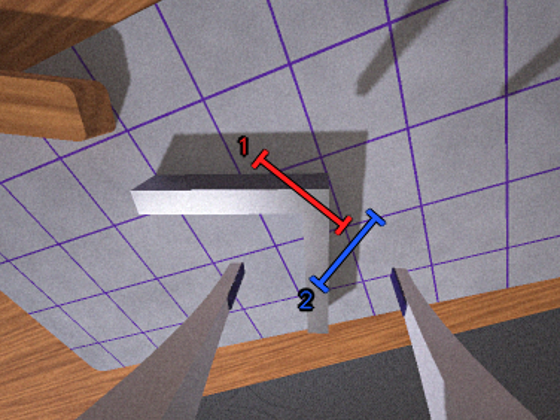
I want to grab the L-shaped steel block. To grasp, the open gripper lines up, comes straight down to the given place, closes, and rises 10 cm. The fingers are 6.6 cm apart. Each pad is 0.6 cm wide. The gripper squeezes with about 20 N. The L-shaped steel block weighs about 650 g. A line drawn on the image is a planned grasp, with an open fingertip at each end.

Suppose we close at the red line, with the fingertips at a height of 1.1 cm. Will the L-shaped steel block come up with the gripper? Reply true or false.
false
